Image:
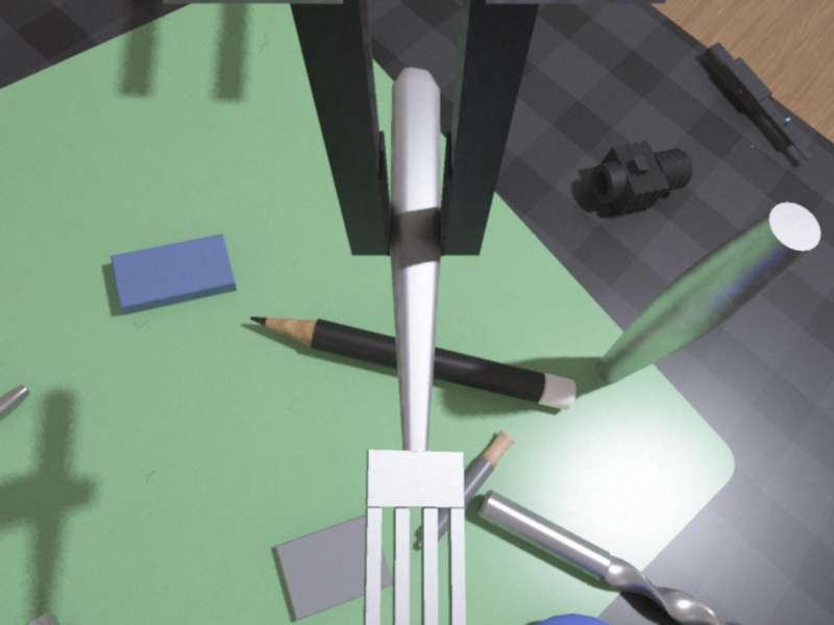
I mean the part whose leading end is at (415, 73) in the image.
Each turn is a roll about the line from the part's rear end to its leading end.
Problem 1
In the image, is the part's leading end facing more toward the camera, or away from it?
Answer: away
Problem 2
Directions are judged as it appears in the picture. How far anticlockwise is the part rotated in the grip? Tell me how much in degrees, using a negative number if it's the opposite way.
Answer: -18
